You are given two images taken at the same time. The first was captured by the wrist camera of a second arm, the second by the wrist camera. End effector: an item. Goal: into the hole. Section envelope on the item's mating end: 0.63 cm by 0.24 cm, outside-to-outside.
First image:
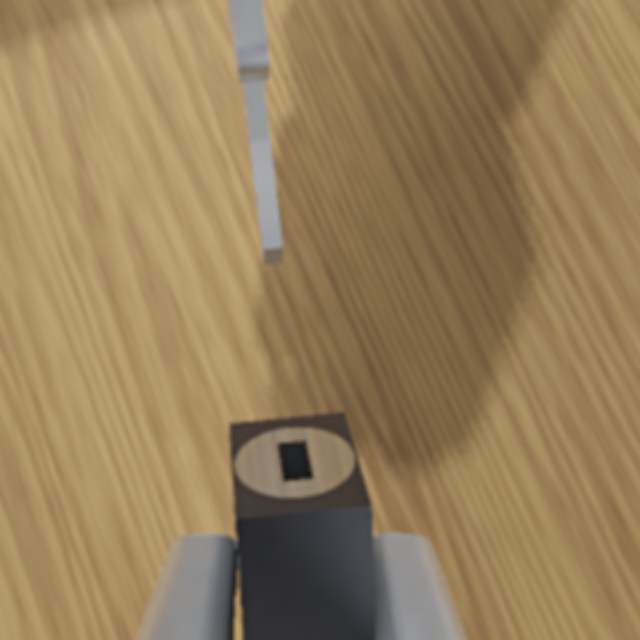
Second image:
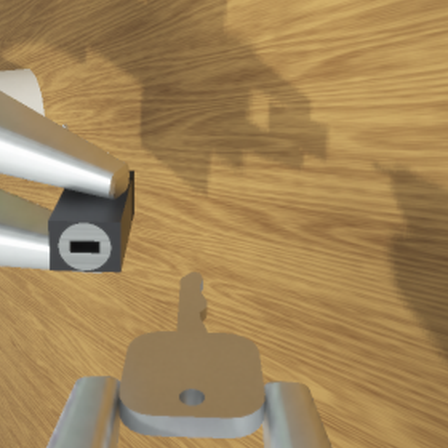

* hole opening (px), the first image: [294, 460]
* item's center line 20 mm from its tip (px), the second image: [193, 327]
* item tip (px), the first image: [273, 261]

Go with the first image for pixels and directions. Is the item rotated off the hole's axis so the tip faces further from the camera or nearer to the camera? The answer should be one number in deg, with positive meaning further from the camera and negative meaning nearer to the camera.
0
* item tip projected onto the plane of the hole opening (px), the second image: [195, 251]

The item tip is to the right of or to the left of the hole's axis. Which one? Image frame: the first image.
left

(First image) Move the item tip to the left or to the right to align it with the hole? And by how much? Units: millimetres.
right, 1.4 mm

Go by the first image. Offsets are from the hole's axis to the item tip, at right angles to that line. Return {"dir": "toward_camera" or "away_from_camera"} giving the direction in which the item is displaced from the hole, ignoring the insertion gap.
{"dir": "away_from_camera"}

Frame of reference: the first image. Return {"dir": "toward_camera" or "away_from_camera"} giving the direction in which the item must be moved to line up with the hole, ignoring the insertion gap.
{"dir": "toward_camera"}
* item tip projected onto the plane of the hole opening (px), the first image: [277, 344]
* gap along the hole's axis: 11.4 mm
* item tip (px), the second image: [195, 277]

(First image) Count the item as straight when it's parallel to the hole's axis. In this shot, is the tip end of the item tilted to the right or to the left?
It's tilted to the right.

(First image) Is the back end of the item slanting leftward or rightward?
It slants leftward.
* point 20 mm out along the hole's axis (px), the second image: [68, 294]
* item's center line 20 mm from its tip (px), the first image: [255, 107]
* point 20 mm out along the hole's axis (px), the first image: [286, 278]
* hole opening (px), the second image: [84, 246]
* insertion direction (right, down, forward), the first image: [0.04, 0.97, 0.22]

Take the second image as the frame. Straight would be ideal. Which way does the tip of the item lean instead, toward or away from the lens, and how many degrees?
Away from the lens, 4°

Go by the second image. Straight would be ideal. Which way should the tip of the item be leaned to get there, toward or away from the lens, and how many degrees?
Toward the lens, 4°
